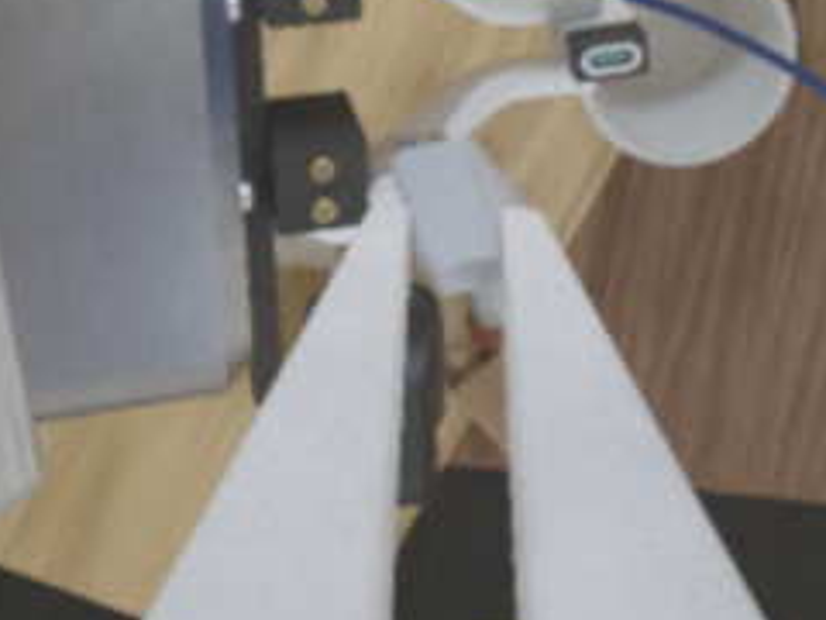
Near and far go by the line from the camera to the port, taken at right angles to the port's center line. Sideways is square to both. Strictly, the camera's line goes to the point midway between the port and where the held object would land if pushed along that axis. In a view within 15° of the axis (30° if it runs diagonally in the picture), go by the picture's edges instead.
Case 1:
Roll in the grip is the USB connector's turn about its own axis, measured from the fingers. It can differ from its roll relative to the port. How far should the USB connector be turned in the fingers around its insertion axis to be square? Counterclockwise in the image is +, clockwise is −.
-9°
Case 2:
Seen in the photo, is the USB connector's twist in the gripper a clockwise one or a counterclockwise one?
It's a counterclockwise twist.
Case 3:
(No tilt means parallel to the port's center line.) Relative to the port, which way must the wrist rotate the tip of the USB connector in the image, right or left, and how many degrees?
Right, 3 degrees
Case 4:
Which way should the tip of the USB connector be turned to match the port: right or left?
Right
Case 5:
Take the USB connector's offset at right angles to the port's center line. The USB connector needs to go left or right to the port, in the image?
Right
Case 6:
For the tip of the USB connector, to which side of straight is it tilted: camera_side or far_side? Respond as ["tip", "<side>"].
["tip", "camera_side"]
